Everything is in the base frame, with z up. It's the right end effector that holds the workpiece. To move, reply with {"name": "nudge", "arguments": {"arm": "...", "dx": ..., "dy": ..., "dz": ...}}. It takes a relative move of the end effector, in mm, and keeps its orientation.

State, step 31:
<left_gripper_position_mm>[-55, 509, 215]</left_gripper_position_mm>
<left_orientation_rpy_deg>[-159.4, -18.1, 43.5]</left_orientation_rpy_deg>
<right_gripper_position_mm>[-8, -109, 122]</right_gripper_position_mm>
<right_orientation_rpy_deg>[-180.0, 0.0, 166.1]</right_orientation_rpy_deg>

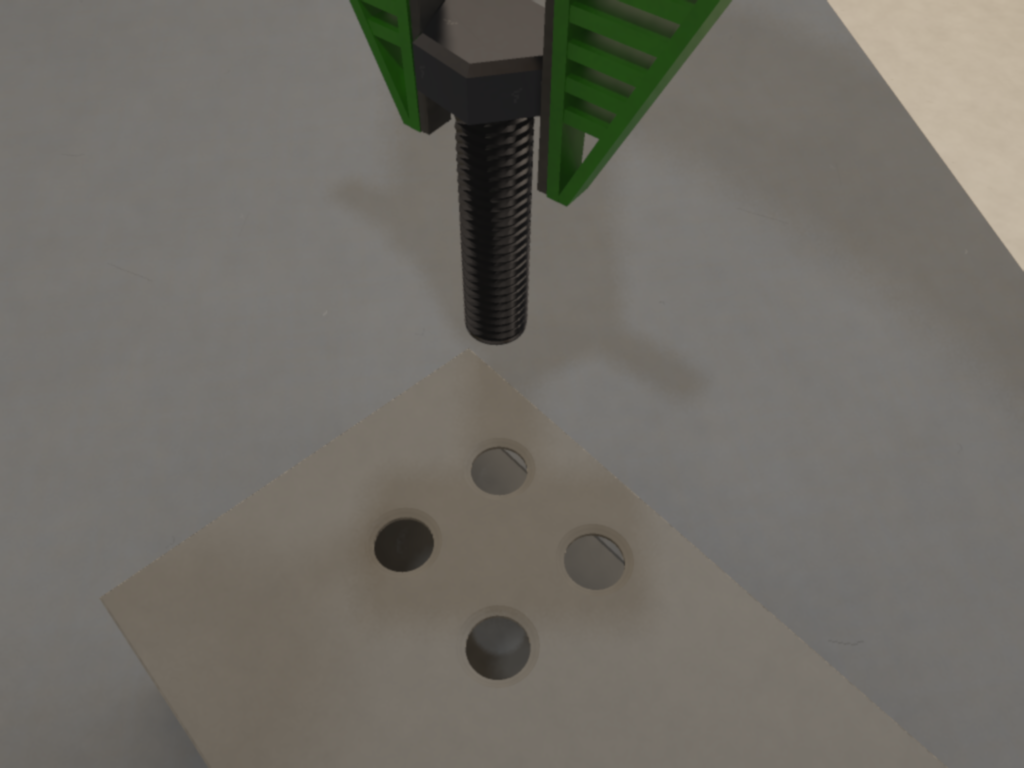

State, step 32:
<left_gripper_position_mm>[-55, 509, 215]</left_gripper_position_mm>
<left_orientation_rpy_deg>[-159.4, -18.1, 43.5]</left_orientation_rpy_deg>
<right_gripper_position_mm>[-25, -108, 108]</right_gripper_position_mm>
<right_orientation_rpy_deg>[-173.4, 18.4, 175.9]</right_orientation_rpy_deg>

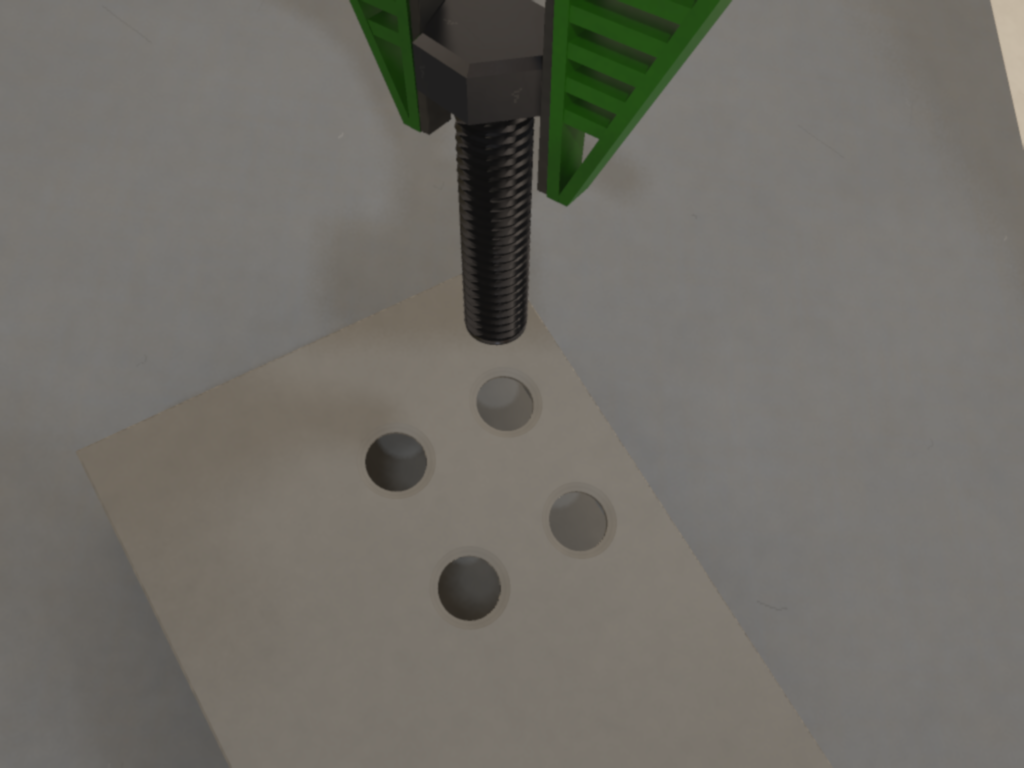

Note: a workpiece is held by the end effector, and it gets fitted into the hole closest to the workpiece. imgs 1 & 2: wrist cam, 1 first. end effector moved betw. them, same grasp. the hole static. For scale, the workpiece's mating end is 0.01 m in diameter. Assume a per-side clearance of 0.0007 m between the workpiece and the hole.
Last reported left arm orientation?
[-159.4, -18.1, 43.5]
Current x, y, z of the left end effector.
[-55, 509, 215]
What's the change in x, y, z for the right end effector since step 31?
[-17, 1, -14]
